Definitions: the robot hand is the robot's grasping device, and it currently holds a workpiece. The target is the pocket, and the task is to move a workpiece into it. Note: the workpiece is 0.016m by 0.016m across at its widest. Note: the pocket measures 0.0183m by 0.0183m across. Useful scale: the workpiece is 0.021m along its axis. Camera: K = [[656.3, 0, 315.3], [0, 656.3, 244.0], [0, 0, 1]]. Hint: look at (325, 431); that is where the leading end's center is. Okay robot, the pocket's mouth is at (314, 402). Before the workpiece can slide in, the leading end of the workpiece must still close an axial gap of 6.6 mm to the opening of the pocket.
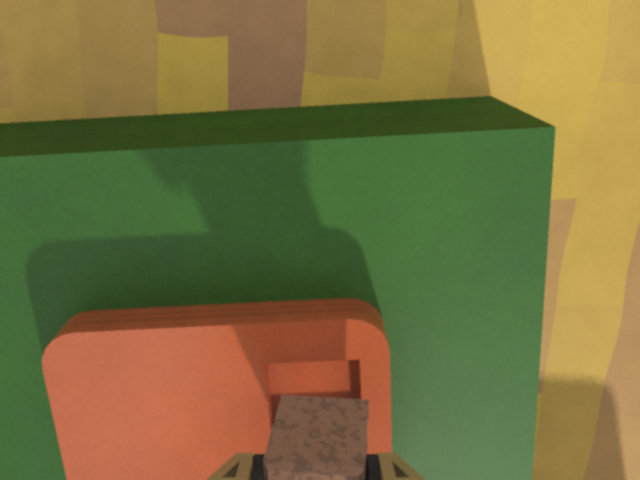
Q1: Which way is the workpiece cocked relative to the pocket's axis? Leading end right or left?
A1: right
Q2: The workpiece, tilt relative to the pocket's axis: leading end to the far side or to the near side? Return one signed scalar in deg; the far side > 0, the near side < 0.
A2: 0
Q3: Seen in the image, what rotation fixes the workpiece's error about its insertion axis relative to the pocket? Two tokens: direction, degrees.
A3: anticlockwise 3
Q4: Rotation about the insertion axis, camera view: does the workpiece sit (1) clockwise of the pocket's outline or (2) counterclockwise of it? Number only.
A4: 1
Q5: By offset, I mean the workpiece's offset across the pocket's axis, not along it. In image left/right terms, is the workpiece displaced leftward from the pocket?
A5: No
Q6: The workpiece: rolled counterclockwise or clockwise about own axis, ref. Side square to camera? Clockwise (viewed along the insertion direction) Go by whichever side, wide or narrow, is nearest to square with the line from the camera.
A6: counterclockwise
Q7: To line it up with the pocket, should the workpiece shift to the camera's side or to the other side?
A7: the camera's side
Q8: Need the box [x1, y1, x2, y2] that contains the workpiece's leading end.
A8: [287, 396, 363, 464]
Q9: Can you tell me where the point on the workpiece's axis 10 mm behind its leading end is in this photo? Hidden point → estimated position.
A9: (319, 465)
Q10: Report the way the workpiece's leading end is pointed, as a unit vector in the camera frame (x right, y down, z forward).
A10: [0.11, -0.33, 0.94]
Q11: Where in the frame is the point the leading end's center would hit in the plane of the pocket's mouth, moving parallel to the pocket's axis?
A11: (324, 411)
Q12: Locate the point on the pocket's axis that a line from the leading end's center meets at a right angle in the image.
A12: (314, 422)
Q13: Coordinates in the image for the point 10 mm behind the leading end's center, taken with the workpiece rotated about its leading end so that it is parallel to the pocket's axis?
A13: (325, 465)
